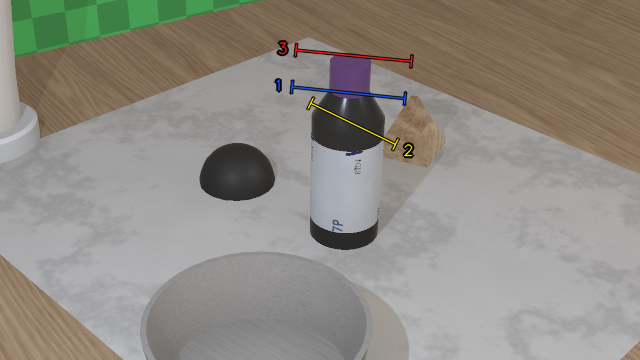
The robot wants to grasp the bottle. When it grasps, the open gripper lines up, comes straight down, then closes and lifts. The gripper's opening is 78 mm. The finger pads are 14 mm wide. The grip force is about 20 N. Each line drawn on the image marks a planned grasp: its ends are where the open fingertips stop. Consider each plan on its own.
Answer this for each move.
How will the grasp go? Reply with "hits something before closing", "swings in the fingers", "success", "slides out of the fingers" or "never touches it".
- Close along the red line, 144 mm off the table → never touches it
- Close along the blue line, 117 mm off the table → success
